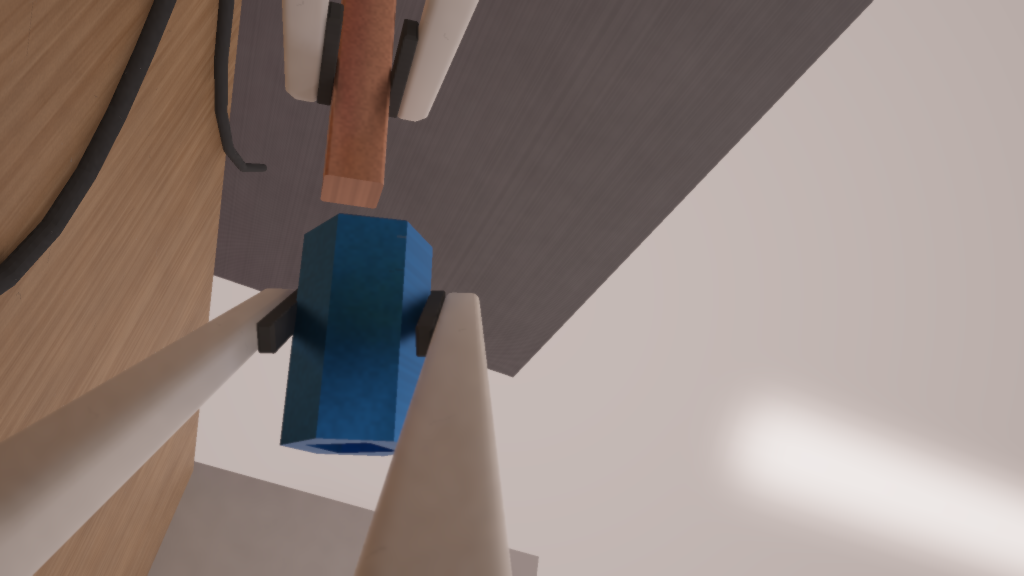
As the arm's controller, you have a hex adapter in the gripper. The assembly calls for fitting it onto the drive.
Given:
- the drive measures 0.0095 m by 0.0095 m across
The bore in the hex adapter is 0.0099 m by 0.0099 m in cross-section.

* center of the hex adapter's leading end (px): [369, 239]

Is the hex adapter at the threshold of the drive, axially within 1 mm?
no

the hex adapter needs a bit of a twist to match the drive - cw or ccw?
cw
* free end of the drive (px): [351, 192]
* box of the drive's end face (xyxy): [320, 174, 384, 208]

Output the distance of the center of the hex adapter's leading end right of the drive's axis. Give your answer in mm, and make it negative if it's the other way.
+3.5

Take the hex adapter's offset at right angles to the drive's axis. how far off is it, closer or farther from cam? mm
closer, 4.7 mm

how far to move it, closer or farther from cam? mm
farther, 4.7 mm
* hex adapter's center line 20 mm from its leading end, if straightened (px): [360, 363]

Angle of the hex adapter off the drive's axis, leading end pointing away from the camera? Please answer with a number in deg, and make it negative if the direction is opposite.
0
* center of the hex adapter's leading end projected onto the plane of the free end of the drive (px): [374, 181]
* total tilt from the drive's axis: 0°
